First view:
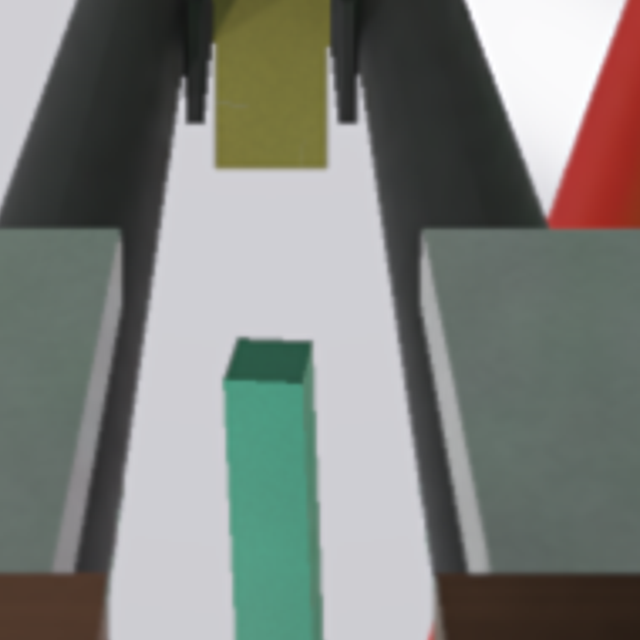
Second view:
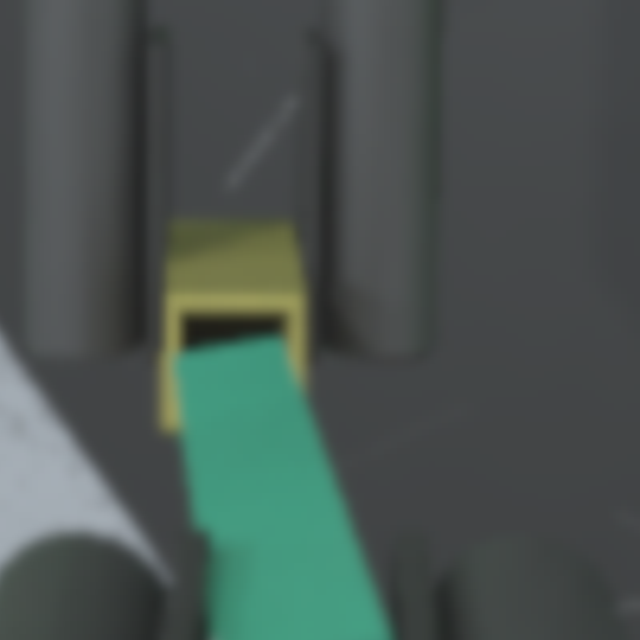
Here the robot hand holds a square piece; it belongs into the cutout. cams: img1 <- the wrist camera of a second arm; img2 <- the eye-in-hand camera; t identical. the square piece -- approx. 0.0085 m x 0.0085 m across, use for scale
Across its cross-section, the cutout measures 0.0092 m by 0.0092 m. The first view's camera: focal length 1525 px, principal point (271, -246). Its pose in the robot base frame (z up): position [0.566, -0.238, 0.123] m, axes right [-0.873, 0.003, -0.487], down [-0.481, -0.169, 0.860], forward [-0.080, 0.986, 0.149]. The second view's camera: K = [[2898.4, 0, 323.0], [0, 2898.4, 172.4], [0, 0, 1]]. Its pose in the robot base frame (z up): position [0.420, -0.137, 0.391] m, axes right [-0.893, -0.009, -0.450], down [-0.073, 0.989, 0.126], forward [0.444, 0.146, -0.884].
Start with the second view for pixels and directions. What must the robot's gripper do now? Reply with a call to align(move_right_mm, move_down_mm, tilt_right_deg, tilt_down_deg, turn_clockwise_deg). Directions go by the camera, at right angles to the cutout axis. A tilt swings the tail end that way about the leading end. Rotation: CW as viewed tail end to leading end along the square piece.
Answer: align(0.2, 2.1, -2, 1, 9)
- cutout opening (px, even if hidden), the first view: (271, 148)
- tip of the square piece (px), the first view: (268, 359)
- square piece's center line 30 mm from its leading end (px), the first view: (279, 612)
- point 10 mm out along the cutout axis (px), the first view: (271, 235)
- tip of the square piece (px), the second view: (235, 400)
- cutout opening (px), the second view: (234, 363)
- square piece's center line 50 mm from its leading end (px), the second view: (278, 577)
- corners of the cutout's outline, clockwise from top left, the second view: (180, 309), (290, 309), (289, 417), (179, 416)
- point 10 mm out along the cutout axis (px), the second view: (236, 389)
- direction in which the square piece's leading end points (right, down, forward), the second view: [-0.08, -0.13, 0.99]
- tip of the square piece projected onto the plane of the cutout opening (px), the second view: (231, 338)
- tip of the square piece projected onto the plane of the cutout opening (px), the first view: (268, 156)
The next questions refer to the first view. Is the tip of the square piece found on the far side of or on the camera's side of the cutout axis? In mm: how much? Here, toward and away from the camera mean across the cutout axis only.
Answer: camera's side, 2 mm
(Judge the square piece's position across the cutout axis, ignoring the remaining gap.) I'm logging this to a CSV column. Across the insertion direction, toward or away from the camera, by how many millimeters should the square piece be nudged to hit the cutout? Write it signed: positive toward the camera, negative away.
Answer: -2
